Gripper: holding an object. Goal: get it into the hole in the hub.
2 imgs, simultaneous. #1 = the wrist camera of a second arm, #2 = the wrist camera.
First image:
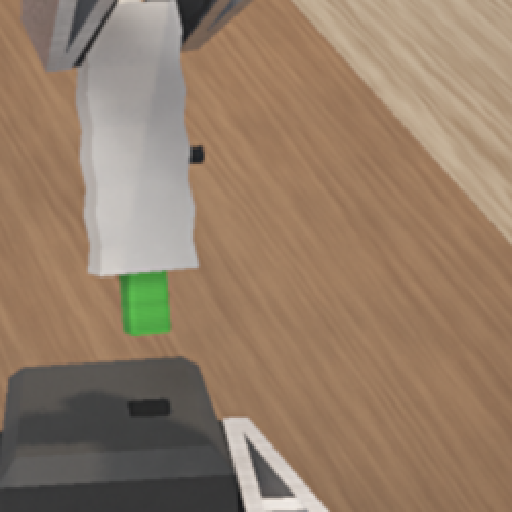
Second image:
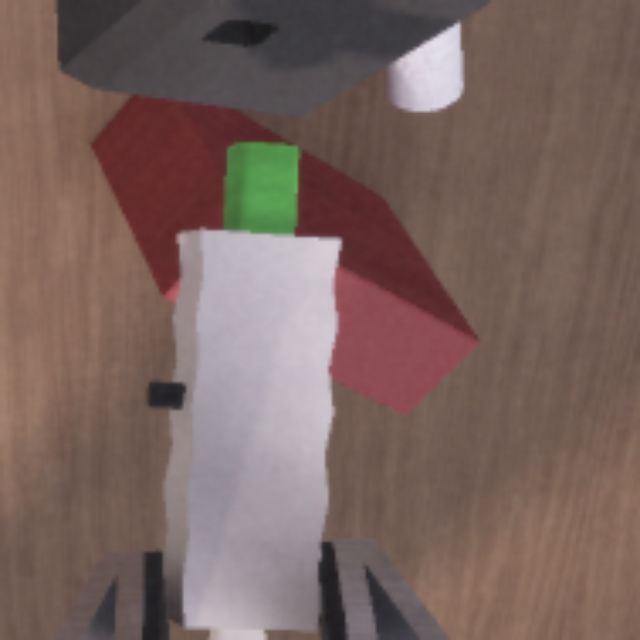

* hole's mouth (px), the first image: (149,407)
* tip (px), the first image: (146,332)
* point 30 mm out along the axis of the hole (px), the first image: (136,165)
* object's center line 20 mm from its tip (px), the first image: (134,161)
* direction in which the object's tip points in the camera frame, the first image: [0.08, 1.00, 0.04]
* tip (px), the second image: (263,146)
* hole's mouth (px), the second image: (240,34)
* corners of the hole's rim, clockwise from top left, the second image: (199,41), (229,18), (283,27), (251,49)
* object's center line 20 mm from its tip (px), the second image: (250,396)
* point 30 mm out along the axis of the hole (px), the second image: (264,390)
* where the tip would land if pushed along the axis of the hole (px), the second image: (254,23)
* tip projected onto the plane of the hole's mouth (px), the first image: (151,415)
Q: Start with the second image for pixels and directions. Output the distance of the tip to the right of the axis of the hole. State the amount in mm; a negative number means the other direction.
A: 1.2
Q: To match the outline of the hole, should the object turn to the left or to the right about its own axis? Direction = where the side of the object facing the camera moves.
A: right
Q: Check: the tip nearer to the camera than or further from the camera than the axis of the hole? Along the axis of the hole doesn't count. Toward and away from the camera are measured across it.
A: nearer
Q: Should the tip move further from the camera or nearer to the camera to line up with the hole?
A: further
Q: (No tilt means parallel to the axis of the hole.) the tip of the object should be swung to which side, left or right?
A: left
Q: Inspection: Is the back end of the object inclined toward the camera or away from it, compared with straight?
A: The back end is inclined 11° away from the camera.
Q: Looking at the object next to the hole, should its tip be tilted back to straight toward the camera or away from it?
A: Its tip should be tilted back away from the camera.
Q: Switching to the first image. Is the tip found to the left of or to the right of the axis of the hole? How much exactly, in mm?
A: 0.2 mm right
